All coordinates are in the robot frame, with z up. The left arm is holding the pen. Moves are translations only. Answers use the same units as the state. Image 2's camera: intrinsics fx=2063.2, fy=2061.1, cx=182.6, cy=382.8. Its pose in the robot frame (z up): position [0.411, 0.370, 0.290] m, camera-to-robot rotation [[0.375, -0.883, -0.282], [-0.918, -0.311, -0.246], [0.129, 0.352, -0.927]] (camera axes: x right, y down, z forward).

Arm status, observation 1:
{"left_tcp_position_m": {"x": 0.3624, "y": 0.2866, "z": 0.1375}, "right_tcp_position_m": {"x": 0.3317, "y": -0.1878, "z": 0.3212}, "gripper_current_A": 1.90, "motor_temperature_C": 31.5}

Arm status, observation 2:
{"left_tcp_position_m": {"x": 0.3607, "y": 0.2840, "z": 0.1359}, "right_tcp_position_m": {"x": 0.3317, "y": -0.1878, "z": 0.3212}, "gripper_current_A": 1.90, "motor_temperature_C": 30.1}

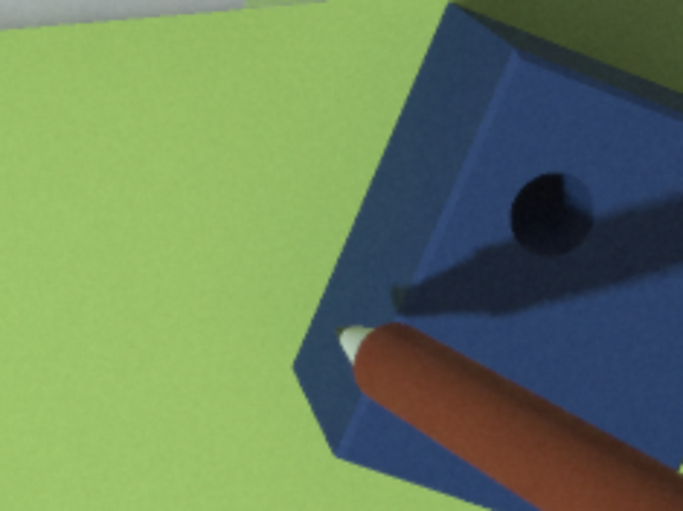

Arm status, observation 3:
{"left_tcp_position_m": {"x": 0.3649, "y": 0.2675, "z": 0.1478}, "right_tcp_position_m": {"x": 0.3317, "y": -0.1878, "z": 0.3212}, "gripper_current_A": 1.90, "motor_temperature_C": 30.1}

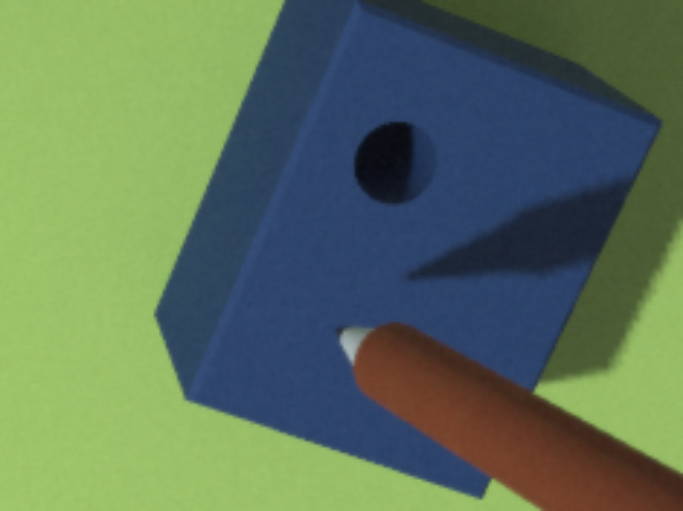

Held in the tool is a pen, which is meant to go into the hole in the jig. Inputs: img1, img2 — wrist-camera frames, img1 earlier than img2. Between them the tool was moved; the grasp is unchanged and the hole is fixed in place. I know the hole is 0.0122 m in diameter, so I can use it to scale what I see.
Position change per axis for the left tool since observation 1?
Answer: {"x": 0.0025, "y": -0.0191, "z": 0.0103}
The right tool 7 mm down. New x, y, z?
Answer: {"x": 0.3317, "y": -0.1878, "z": 0.3142}
